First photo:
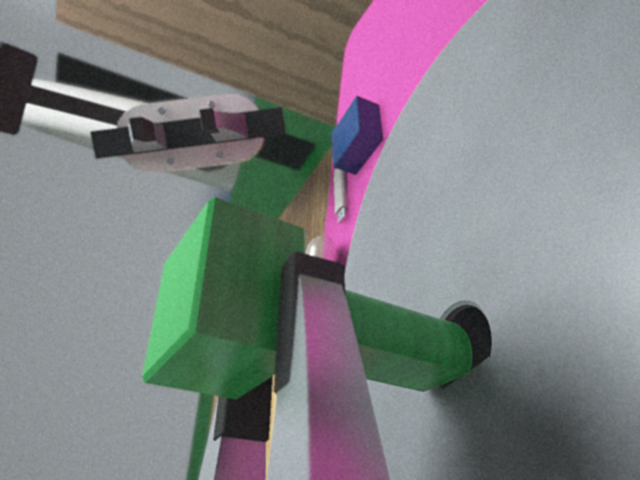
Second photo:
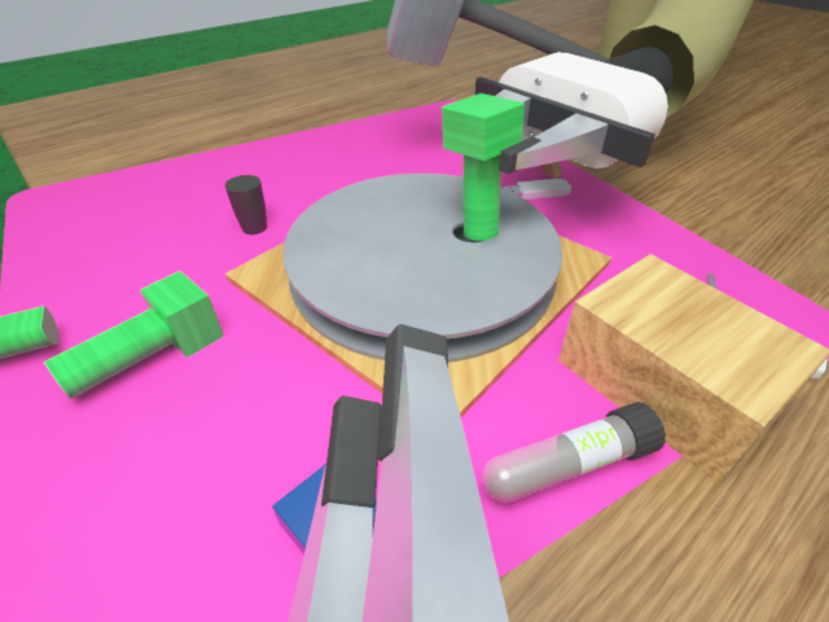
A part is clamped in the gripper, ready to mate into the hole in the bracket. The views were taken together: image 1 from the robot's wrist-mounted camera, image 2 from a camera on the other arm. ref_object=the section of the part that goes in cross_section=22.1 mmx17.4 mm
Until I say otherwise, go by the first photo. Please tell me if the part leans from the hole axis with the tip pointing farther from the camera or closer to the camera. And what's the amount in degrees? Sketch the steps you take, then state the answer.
Tip at x=442, y=360
50 mm back along its center line: x=284, y=319
If it were straight, that would be at x=275, y=325
The difference has a component of 6.5 px closer to the camera
At about 1.32 px/mm, that's 6.5 / 1.32 = 4.9 mm
Its rear end leans asin(4.9 / 50) = 6° that way, so its tip points farther from the camera
Final answer: 6° farther
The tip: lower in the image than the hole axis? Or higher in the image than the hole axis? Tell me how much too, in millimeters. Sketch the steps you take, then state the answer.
Tip at x=442, y=360, hole at x=458, y=346
Gap along the axis ≈ 1.3 mm
Pushed straight in, it lands at x=446, y=361
Its miss has a component of 17.2 px down in the image
Scale that way ≈ 3.67 px/mm
Offset = 17.2 / 3.67 = 4.7 mm
Final answer: 4.7 mm lower
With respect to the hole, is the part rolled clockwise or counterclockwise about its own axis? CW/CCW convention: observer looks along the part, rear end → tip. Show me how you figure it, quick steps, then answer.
Across its tip, its midline runs from x=438, y=332 to x=446, y=391
Matched to the hole, that would run from x=436, y=333 to x=449, y=390
So it's rolled about 6° clockwise
Final answer: Clockwise
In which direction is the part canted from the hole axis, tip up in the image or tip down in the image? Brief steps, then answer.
Tip at x=442, y=360
50 mm back along its center line: x=284, y=319
If it were straight, that would be at x=275, y=325
The difference has a component of 8.0 px up in the image
At about 4.22 px/mm, that's 8.0 / 4.22 = 1.9 mm
Its rear end leans asin(1.9 / 50) = 2° that way, so its tip points down in the image
Final answer: Down
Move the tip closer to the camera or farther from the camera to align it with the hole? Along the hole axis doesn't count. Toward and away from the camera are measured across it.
Closer
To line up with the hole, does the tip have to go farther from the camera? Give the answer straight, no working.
No
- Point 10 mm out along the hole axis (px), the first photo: x=428, y=339
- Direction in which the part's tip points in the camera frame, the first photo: [0.85, 0.30, 0.43]
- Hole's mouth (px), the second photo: x=471, y=231
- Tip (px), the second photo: x=481, y=231
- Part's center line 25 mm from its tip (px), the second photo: x=481, y=194
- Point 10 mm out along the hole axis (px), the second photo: x=472, y=217
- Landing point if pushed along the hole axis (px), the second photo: x=481, y=233
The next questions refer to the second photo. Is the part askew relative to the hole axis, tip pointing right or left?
Right
